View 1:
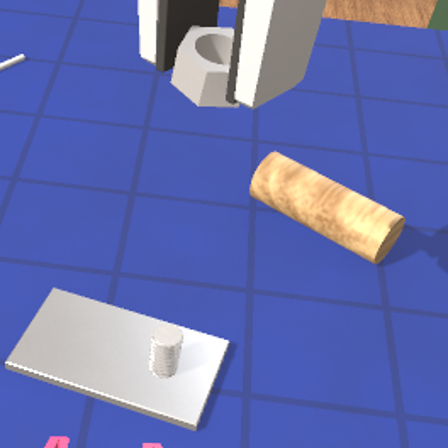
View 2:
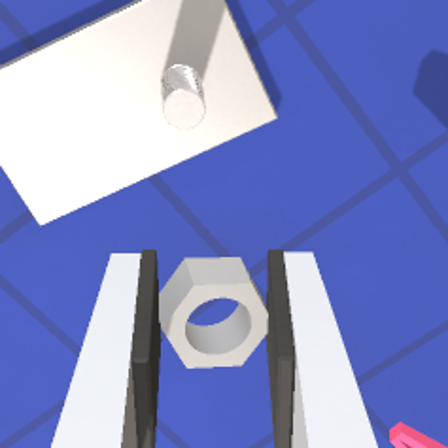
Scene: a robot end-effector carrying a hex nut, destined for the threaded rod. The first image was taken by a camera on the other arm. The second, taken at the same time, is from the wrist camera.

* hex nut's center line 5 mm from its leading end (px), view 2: (214, 314)
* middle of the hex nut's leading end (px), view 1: (210, 84)
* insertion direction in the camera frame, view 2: [-0.11, -0.61, 0.79]
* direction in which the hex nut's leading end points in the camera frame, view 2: [-0.24, -0.61, 0.76]
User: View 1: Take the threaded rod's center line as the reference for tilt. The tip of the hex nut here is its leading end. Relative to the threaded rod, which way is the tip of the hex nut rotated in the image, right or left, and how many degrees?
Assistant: Left, 6 degrees
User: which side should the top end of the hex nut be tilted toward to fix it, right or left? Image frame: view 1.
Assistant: left
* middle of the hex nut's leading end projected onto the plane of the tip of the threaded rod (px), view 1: (171, 333)
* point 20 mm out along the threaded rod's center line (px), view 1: (174, 287)
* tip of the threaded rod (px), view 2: (184, 110)
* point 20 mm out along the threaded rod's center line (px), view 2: (188, 148)
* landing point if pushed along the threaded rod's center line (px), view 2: (185, 105)
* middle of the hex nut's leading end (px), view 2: (208, 298)
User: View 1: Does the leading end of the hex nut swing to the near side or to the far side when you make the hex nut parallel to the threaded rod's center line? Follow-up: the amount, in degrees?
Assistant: 5 degrees to the near side
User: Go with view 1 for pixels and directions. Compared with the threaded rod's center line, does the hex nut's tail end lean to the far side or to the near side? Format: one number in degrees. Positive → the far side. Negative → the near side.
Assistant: -5
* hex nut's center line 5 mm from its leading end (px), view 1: (215, 64)
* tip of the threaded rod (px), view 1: (167, 334)
